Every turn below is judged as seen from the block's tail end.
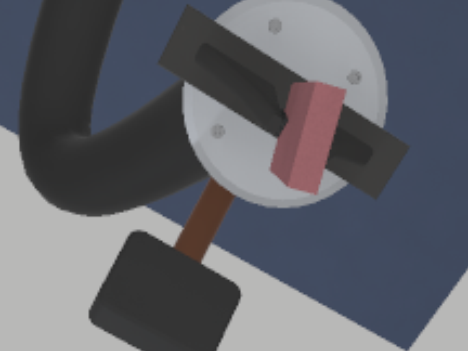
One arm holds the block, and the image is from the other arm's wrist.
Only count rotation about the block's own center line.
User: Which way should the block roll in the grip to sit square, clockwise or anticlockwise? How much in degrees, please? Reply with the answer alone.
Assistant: 15 degrees anticlockwise
